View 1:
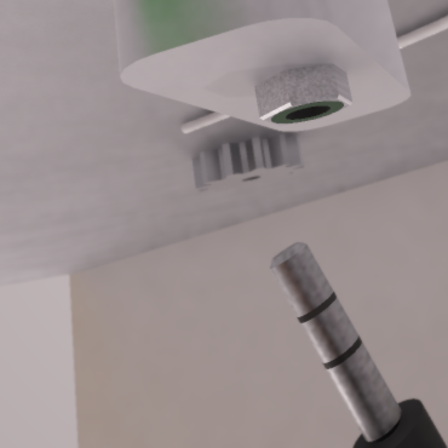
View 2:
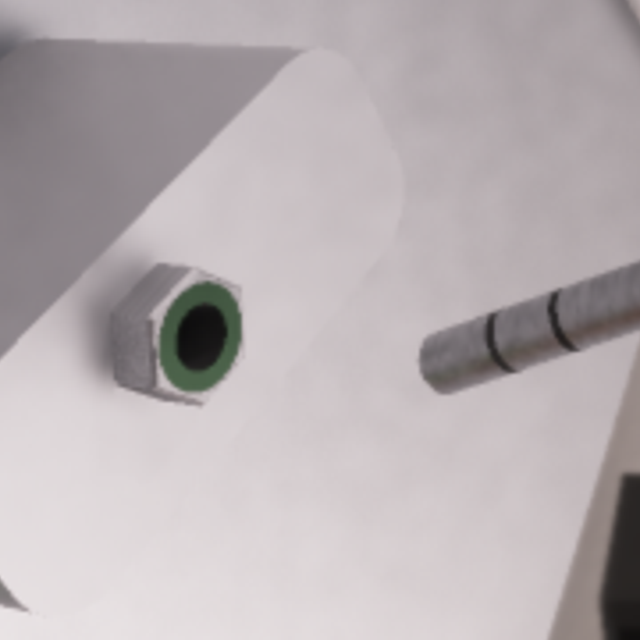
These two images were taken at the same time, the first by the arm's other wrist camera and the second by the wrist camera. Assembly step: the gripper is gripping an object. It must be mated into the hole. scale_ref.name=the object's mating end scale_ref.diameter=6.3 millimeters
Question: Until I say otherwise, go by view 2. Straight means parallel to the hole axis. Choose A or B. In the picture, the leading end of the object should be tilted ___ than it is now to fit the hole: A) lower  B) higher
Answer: B

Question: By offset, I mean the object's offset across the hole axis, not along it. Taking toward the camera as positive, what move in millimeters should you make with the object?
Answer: 13.4 mm

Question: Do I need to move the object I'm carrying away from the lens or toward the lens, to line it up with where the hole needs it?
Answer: I need to move it toward the lens.
